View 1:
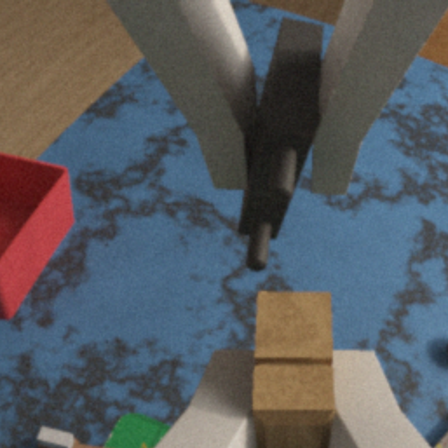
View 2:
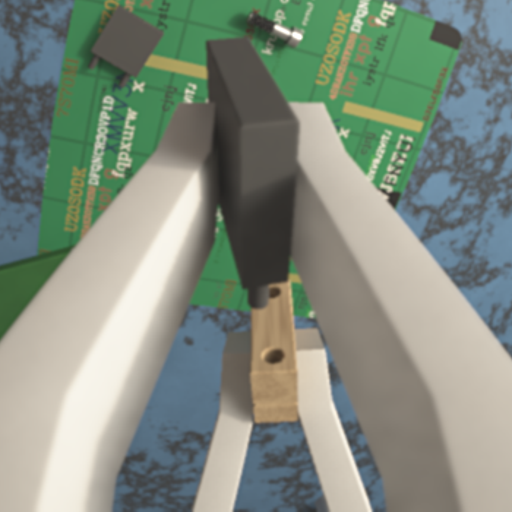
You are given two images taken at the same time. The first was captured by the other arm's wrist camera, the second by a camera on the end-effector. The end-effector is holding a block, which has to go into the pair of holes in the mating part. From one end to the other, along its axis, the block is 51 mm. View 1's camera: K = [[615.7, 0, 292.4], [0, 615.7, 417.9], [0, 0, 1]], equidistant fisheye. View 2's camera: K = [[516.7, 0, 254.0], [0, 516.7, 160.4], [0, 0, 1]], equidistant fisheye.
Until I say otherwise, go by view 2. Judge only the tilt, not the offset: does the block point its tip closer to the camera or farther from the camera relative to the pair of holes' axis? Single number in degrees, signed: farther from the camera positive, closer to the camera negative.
9
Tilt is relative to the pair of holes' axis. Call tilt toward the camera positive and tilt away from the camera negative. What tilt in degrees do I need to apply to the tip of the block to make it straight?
+9°
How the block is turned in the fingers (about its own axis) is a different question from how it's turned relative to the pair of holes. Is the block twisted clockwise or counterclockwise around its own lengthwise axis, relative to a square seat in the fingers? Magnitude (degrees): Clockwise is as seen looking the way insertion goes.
counterclockwise, 13°
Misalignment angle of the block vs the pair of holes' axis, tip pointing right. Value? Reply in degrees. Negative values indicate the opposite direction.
-3
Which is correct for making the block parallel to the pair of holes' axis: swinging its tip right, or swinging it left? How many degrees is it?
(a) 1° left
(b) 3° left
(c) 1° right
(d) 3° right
d
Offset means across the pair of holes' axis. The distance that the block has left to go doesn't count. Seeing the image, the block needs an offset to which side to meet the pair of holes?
The right
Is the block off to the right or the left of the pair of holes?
It's off to the left.
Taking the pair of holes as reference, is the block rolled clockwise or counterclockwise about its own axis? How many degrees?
counterclockwise, 13°
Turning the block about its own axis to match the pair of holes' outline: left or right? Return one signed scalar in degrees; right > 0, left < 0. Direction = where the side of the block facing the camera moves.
-13
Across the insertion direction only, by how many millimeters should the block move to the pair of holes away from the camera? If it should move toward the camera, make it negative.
+5 mm
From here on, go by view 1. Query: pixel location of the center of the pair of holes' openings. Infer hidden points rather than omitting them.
(293, 353)
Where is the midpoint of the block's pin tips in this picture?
(266, 235)
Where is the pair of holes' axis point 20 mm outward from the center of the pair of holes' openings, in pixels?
(294, 273)
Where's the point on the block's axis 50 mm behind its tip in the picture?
(285, 79)
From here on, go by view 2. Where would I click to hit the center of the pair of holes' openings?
(272, 321)
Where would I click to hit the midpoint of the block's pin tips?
(245, 262)
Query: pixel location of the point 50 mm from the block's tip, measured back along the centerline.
(245, 76)
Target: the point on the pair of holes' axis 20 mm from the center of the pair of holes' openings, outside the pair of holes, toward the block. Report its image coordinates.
(269, 266)
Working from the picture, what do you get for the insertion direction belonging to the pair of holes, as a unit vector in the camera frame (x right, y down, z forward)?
[0.05, 0.90, 0.43]
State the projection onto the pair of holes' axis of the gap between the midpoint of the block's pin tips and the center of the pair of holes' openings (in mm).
26 mm
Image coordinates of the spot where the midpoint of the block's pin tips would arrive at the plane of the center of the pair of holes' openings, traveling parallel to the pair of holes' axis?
(251, 336)
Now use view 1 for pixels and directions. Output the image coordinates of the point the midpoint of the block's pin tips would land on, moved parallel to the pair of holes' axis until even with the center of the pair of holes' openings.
(262, 336)
